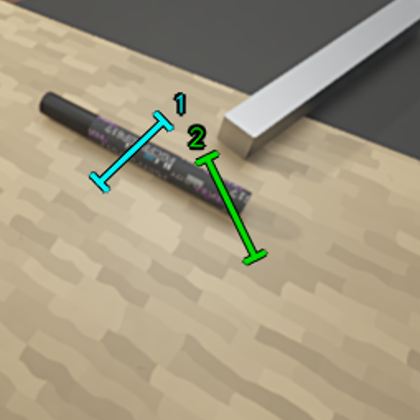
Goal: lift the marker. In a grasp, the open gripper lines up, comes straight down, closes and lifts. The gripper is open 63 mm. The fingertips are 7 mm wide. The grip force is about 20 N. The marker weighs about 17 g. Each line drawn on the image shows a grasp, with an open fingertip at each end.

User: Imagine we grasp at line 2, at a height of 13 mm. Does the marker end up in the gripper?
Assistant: No.
